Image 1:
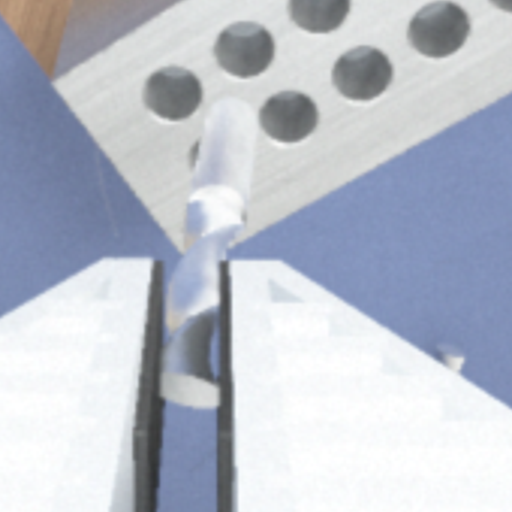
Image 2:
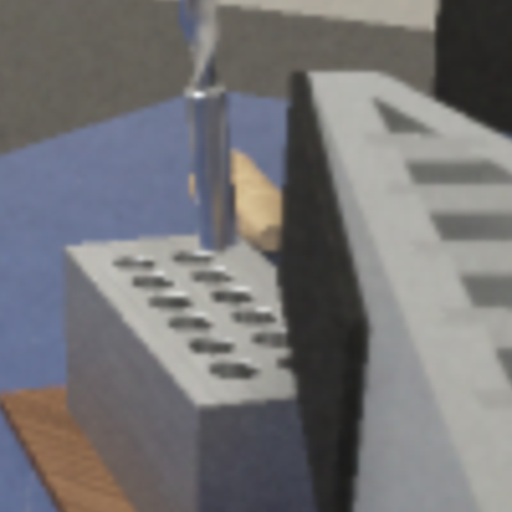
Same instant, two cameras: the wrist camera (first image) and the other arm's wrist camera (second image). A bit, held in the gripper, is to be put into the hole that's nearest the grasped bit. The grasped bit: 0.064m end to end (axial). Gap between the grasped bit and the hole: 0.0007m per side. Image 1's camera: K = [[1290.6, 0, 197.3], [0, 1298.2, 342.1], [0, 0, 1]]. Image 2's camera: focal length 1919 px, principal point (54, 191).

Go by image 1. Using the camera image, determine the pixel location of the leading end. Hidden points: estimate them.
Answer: (231, 121)
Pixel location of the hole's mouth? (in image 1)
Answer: (244, 51)
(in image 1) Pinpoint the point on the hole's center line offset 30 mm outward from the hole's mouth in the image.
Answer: (249, 149)
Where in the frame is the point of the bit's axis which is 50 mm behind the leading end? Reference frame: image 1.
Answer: (200, 311)
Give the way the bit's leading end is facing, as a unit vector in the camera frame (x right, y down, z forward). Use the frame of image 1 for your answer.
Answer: [0.08, -0.51, 0.86]
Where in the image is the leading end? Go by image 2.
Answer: (219, 247)
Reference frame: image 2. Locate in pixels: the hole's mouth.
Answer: (212, 345)
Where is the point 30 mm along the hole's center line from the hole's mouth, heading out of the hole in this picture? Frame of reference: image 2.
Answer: (213, 180)
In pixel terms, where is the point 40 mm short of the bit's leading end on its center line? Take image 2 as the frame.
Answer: (199, 21)
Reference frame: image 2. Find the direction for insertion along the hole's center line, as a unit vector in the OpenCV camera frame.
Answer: [0.01, 0.96, 0.27]
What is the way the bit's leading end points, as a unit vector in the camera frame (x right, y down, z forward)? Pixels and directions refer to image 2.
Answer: [0.11, 0.94, 0.31]
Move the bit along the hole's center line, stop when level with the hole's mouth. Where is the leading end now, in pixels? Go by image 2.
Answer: (218, 350)
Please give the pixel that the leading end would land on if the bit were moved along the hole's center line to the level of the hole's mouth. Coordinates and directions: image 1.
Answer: (230, 63)
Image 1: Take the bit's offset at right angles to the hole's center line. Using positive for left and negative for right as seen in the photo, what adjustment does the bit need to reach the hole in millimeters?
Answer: -2 mm
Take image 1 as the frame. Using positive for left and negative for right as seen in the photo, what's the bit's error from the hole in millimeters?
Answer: +2 mm
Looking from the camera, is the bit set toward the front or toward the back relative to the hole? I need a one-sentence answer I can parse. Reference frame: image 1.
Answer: It is set toward the back.
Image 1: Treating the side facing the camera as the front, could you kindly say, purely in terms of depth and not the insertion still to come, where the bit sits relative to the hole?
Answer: Behind it
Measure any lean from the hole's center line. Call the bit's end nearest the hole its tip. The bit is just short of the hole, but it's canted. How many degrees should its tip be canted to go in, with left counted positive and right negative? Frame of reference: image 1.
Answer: +4°
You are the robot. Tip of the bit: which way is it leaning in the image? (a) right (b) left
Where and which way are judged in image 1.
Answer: a
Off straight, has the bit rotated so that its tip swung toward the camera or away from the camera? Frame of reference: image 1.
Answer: Away from the camera
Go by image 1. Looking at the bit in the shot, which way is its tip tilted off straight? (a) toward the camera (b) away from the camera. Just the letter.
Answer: b
